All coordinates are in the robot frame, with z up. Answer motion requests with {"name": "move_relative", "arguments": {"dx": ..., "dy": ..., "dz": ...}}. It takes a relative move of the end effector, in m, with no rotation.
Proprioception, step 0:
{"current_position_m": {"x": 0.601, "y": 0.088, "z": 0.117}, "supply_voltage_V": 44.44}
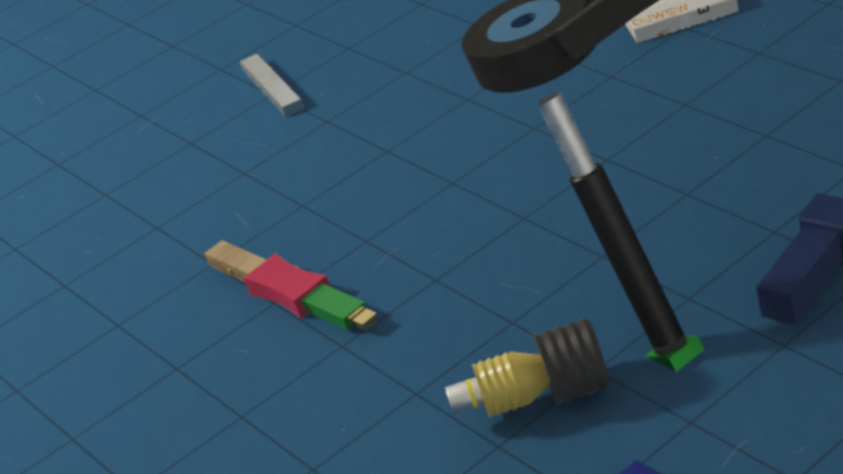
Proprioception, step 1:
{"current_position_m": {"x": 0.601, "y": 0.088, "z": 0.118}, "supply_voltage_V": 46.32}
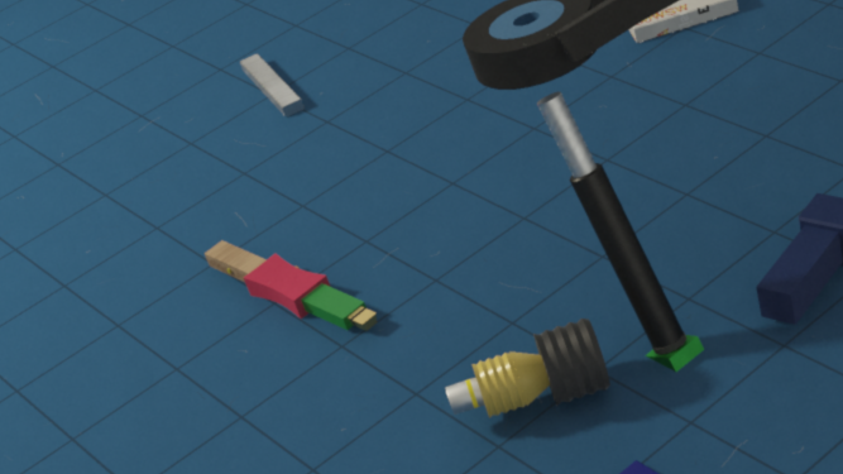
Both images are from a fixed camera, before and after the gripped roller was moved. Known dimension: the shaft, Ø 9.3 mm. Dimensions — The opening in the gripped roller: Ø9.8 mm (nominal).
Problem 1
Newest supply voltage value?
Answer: 46.32 V
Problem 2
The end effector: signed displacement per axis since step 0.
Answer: {"x": 0.000, "y": 0.000, "z": 0.001}
